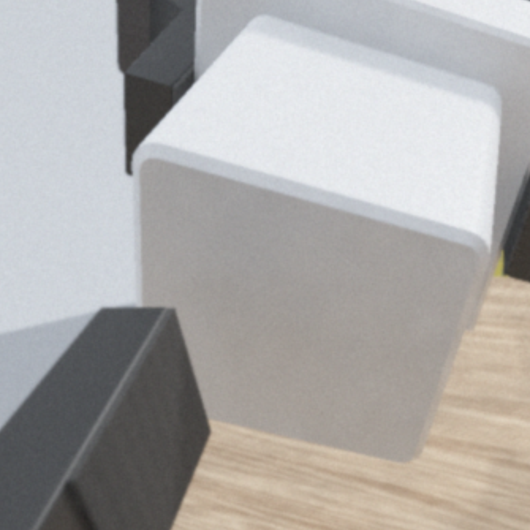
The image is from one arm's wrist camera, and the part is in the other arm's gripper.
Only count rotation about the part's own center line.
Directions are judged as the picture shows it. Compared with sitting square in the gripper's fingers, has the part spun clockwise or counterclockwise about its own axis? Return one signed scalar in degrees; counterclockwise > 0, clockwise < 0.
0
